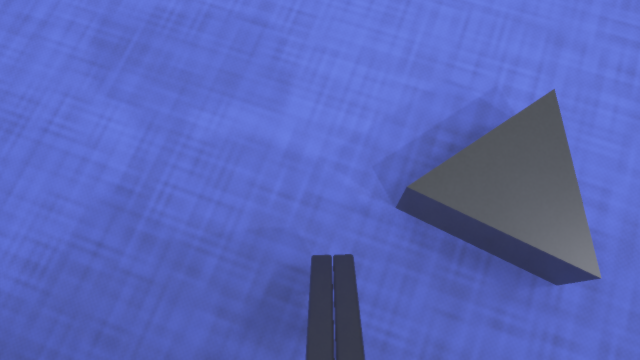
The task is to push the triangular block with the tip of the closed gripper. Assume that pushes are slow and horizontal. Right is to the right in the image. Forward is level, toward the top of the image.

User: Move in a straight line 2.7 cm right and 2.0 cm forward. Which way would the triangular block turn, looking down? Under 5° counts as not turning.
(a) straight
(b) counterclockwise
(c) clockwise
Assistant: c

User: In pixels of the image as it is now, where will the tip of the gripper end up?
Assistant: (441, 195)

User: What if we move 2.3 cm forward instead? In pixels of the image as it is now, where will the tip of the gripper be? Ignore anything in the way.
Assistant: (332, 185)

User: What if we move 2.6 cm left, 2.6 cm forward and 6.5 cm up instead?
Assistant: (117, 17)
